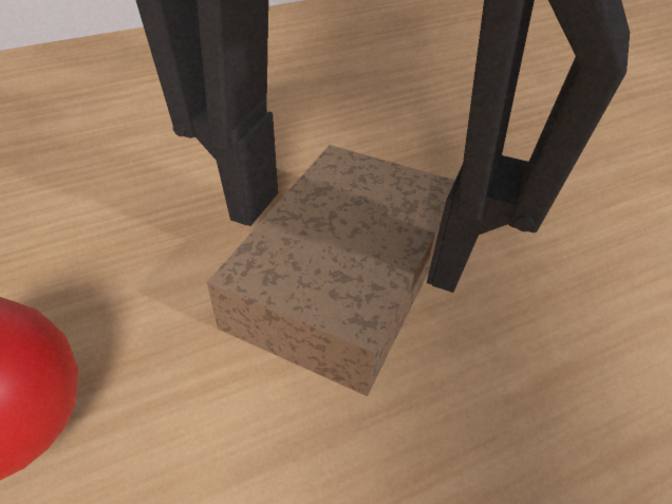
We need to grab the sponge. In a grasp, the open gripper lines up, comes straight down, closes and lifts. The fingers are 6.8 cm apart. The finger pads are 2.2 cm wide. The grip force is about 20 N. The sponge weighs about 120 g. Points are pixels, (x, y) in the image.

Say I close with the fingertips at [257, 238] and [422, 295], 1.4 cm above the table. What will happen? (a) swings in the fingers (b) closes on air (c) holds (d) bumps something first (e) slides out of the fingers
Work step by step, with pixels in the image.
Way in: clear.
The fingers overlap it by 1.2 cm from their tips.
Width at the pads: 6.0 cm
Once gripped, the pads press on it head-on.
Weight: about 120 g
Center of mass: [345, 252], 0.9 cm horizontally from the middle of where it's gripped
The pads can hold that.
Answer: c
